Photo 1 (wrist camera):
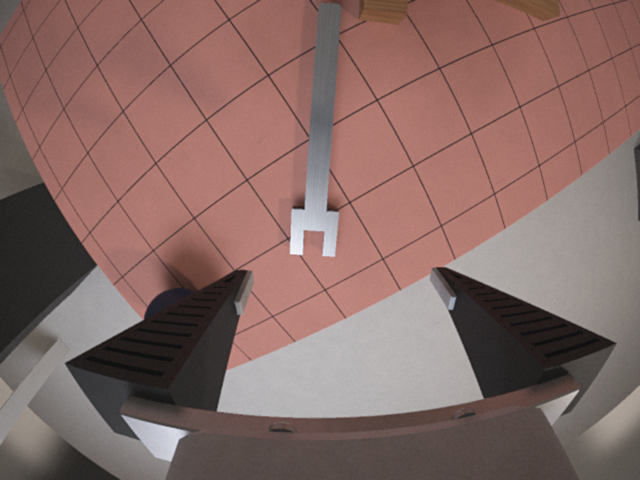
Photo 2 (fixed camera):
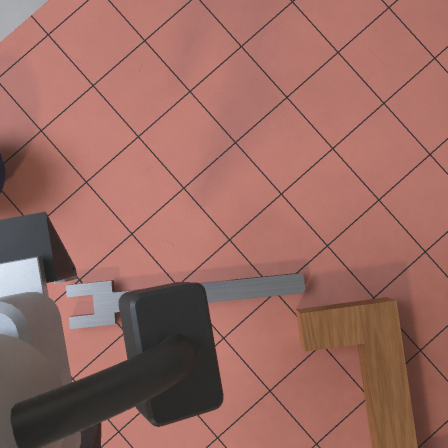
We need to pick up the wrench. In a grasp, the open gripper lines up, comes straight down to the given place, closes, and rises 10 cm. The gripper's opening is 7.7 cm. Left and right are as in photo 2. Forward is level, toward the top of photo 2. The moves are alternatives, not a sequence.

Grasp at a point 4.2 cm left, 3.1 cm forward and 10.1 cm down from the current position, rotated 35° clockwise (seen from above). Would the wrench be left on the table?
Yes

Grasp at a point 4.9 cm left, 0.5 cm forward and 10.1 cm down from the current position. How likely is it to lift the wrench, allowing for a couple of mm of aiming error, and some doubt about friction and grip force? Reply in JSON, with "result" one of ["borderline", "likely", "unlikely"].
{"result": "unlikely"}

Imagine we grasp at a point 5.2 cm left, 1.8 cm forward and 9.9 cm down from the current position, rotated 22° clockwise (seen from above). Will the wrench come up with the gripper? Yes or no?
No

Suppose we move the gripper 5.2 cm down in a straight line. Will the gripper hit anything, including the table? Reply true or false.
false

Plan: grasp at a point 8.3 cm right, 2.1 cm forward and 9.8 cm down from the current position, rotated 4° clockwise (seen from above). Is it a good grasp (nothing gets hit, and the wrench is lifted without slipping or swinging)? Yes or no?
Yes

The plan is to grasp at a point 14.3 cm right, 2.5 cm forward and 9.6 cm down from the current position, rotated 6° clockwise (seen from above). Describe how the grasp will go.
A finger hits the Z-shaped part on the way in.

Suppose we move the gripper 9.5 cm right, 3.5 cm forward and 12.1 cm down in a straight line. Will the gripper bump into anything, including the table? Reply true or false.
true
